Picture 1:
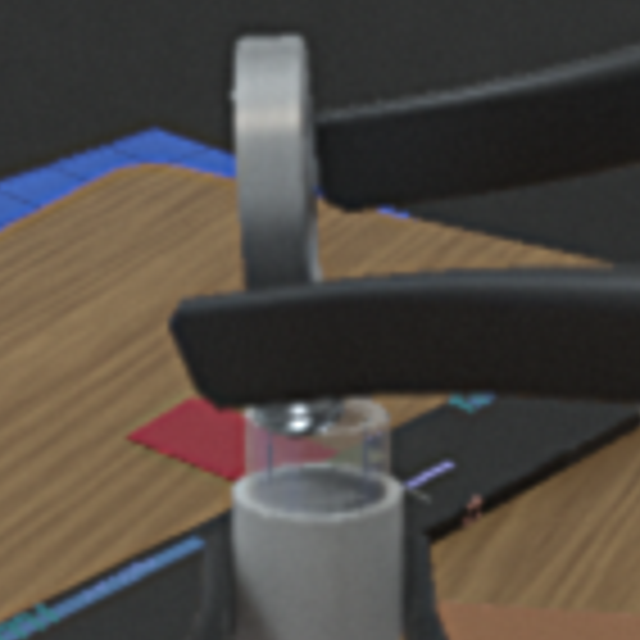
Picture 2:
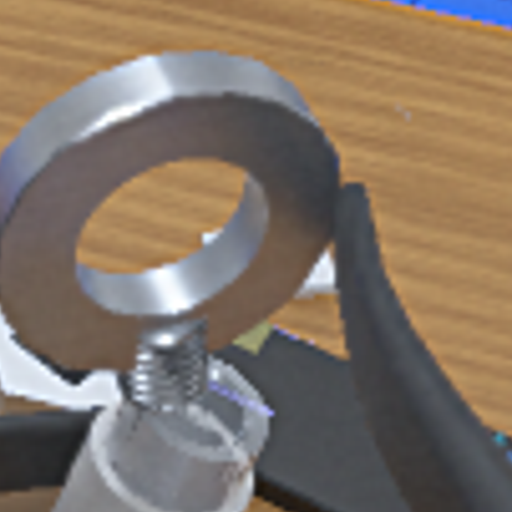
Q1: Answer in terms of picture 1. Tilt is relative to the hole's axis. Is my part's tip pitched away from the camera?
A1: Yes.

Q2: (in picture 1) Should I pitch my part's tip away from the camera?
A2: No.

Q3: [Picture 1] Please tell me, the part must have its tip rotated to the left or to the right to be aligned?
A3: To the left.

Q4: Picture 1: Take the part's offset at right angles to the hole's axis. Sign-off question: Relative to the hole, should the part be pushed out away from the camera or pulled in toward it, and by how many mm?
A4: Out away from the camera, 4.4 mm

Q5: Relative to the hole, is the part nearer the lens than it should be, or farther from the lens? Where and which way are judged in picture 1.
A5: Nearer

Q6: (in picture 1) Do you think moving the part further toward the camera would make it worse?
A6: Yes

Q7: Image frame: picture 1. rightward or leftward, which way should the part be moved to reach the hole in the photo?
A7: rightward

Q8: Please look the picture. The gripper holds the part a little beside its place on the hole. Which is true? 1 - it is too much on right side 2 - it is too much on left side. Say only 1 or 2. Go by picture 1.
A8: 2
